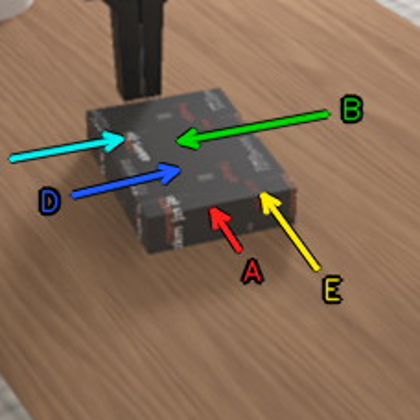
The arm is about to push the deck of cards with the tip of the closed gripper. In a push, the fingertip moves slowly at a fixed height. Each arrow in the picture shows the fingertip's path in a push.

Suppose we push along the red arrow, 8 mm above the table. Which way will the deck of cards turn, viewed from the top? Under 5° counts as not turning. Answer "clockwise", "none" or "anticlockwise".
none
